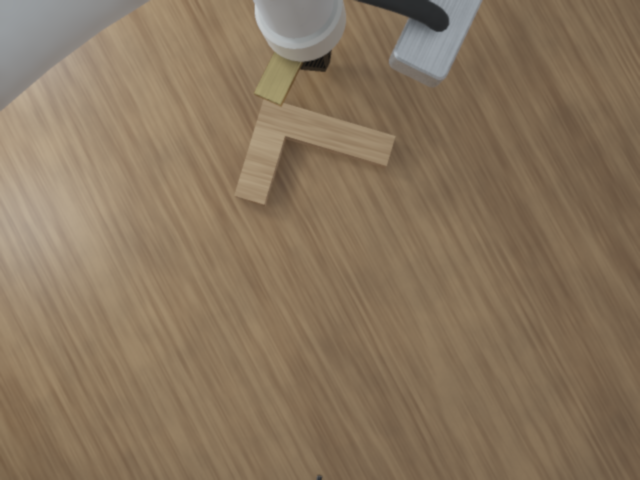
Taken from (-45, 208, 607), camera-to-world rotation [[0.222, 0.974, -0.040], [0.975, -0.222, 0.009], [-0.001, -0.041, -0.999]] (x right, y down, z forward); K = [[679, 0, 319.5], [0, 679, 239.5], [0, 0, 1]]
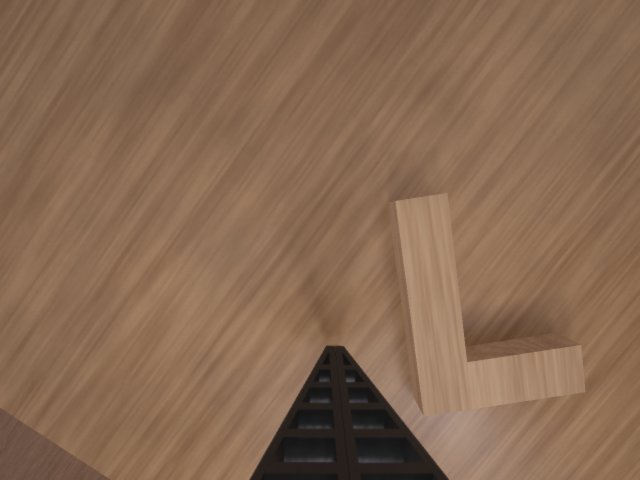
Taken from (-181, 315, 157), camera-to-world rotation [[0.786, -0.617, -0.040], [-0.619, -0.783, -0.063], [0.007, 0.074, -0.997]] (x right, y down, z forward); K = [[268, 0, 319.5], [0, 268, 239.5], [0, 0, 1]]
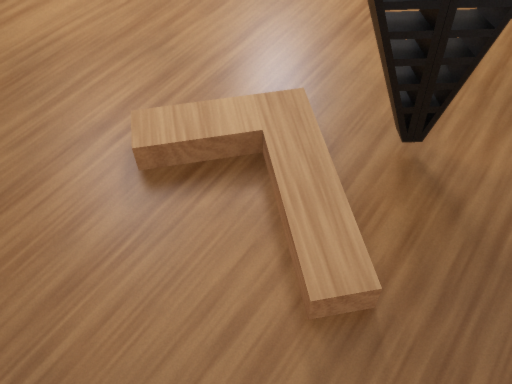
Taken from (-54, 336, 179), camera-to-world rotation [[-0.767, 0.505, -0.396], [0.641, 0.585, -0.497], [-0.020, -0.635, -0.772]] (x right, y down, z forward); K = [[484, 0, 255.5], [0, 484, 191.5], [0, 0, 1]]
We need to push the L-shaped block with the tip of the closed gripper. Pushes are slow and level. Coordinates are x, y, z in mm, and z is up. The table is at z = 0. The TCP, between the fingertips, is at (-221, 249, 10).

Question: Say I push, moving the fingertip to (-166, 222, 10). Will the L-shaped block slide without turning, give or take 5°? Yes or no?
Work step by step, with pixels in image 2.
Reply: The push goes from (334, 355) to (441, 333).
In image 2, it goes mostly right.
The center of mass is at (459, 326).
The push's line passes through the center of mass.
Pushing right, through the center of mass, slides it with almost no turn.
Answer: Yes

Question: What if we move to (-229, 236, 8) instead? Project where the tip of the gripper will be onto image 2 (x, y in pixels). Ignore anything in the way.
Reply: (337, 377)

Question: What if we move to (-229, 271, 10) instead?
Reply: (299, 334)

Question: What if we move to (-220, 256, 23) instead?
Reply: (329, 355)

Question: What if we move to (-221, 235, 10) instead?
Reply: (349, 374)
